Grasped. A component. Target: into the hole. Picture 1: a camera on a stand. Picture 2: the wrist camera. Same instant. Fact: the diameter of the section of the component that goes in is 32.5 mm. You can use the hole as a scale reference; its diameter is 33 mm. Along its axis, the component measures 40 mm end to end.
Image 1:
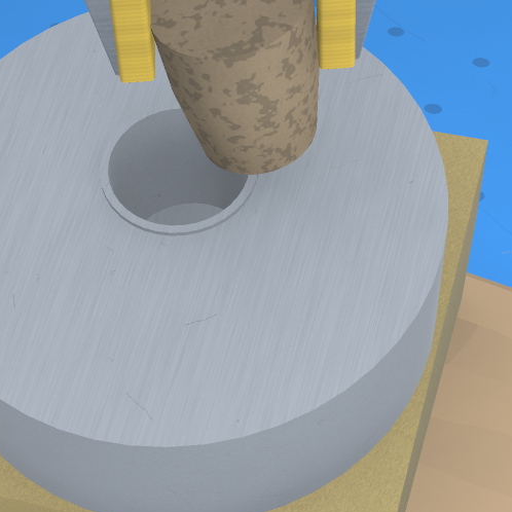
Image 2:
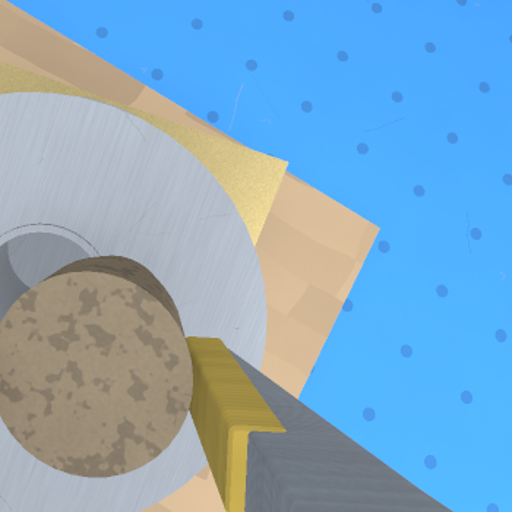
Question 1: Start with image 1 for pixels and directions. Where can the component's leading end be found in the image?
x=258, y=130
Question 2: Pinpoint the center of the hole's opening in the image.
x=178, y=165
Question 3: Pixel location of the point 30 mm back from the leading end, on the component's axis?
x=236, y=34
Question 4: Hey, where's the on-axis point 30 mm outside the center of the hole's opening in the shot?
x=168, y=85
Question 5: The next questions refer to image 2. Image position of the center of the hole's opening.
x=41, y=292
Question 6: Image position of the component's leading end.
x=112, y=309
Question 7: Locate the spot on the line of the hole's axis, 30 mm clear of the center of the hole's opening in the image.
x=22, y=346
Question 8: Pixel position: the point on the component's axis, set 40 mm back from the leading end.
x=88, y=373
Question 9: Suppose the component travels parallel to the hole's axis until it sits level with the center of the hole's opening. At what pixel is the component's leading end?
x=112, y=293
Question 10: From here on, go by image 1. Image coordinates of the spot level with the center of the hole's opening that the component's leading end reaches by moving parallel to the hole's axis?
x=259, y=157
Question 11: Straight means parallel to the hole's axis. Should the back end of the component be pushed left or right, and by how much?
Right, 6°
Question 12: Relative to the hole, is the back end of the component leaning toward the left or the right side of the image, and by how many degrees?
Toward the left side, 6 degrees
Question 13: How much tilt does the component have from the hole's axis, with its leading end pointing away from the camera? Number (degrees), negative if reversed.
-7
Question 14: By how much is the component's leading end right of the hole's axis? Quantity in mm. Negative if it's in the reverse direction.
19
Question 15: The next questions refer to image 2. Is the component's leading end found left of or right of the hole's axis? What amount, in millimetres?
right, 19 mm
